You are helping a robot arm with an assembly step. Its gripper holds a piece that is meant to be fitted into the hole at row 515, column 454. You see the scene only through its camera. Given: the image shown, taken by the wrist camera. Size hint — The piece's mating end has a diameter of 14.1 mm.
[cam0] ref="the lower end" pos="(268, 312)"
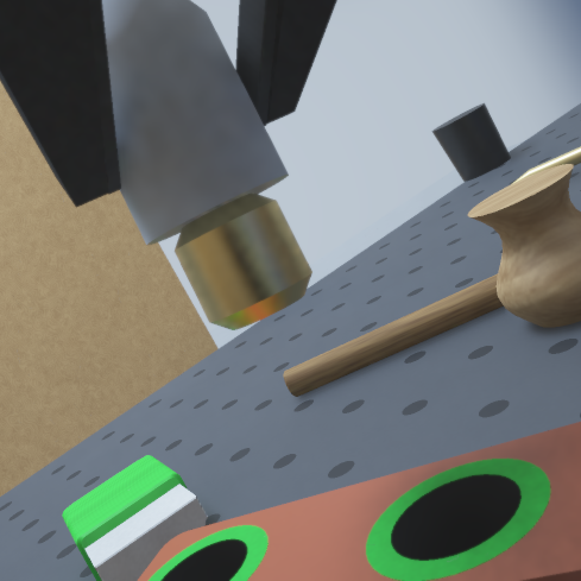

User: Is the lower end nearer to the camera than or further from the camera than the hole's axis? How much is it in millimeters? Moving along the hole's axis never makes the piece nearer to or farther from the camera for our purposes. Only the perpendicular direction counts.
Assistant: further, 14.7 mm
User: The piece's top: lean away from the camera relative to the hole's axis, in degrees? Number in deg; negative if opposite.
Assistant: 4
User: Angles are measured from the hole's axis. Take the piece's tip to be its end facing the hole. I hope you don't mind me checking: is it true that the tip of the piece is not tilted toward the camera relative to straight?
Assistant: No
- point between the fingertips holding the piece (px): (180, 148)
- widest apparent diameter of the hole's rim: 140 px
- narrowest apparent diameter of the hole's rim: 70 px
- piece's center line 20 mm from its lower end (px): (196, 167)
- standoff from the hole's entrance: 25.4 mm
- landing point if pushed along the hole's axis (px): (369, 490)
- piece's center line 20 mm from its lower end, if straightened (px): (188, 170)
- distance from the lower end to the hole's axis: 16.3 mm
